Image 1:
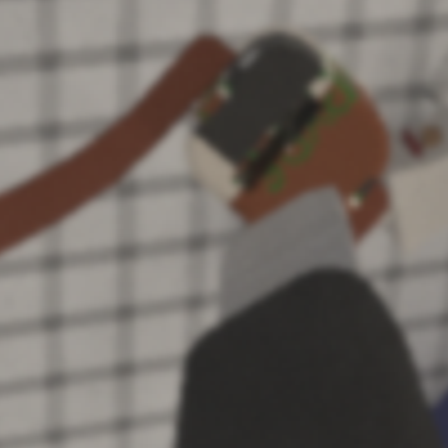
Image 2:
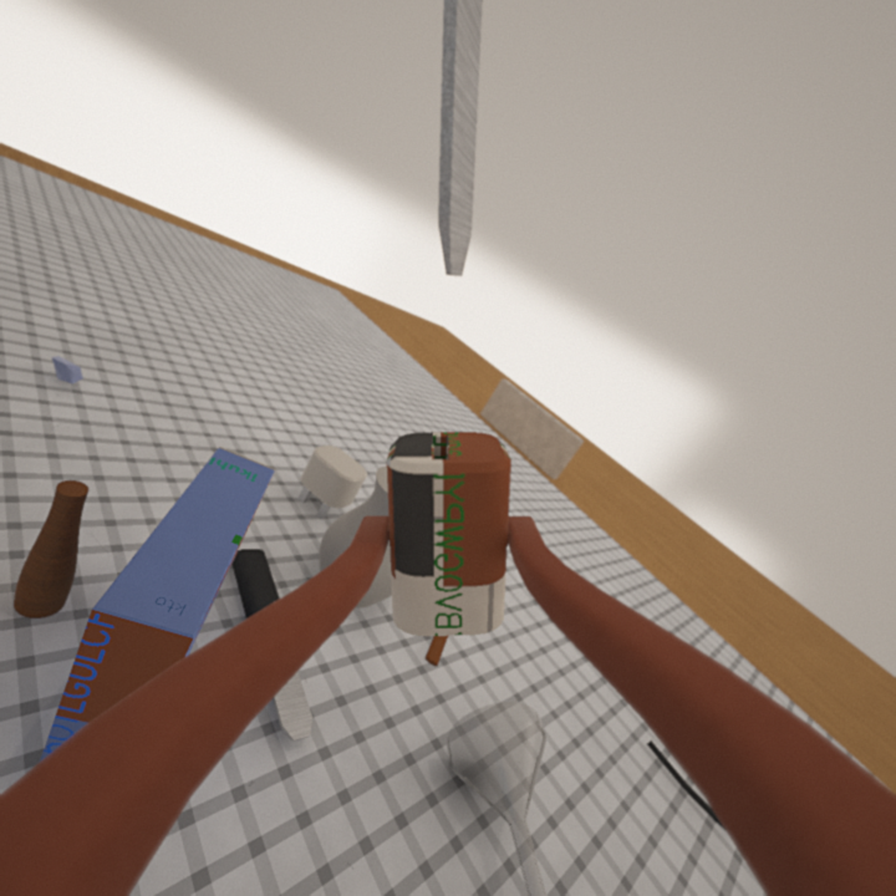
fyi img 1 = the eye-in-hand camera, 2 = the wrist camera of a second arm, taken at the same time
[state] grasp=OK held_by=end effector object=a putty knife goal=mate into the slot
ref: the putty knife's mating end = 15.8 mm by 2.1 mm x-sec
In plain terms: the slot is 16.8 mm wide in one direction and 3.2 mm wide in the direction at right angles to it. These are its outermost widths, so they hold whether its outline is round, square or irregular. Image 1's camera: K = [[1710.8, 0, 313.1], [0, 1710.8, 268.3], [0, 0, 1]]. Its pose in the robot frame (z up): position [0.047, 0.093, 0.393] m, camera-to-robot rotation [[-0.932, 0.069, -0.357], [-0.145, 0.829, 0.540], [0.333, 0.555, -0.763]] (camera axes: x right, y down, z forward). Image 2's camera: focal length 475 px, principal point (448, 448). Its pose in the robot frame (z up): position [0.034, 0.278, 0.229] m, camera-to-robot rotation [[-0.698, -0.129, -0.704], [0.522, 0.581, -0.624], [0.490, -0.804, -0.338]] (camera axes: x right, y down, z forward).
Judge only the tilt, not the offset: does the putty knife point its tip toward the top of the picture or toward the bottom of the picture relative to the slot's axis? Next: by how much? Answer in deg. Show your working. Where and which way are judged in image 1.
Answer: Tip at (280, 213)
50 mm back along its center line: (291, 321)
If it were straight, that would be at (281, 309)
The difference has a component of 11.7 px toward the bottom of the picture
At about 10.07 px/mm, that's 11.7 / 10.07 = 1.2 mm
Its back end leans asin(1.2 / 50) = 1° that way, so its tip points toward the top of the picture
Answer: 1 degree up
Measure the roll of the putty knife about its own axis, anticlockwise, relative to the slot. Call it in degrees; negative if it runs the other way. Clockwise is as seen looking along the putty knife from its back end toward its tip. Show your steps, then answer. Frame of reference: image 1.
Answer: Across its tip, its midline runs from (251, 230) to (308, 196)
Matched to the slot, that would run from (258, 238) to (301, 188)
So it's rolled about 18° clockwise
Answer: -18
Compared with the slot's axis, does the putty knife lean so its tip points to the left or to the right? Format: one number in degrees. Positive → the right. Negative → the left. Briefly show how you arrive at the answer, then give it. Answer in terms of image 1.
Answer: Tip at (280, 213)
50 mm back along its center line: (291, 321)
If it were straight, that would be at (281, 309)
The difference has a component of 10.5 px to the right
At about 10.38 px/mm, that's 10.5 / 10.38 = 1.0 mm
Its back end leans asin(1.0 / 50) = 1° that way, so its tip points to the left
Answer: -1
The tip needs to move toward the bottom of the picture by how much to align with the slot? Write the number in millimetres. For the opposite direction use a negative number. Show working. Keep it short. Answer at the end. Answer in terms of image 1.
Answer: Tip at (280, 213), slot at (278, 142)
Gap along the axis ≈ 35.0 mm
Pushed straight in, it lands at (279, 168)
Its miss has a component of 26.3 px toward the bottom of the picture
Scale that way ≈ 6.85 px/mm
Offset = 26.3 / 6.85 = 3.8 mm
Answer: -3.8
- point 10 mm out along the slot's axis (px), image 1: (278, 152)
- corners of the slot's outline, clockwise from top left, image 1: (307, 91), (324, 105), (249, 193), (232, 179)
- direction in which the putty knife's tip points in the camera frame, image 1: [-0.04, -0.24, 0.97]
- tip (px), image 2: (454, 276)
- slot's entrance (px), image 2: (440, 446)
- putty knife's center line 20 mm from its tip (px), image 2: (458, 156)
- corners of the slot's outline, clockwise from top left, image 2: (433, 435), (446, 435), (449, 459), (433, 459)
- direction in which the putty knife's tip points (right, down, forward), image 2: [-0.03, 0.95, 0.32]
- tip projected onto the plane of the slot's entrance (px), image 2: (453, 450)
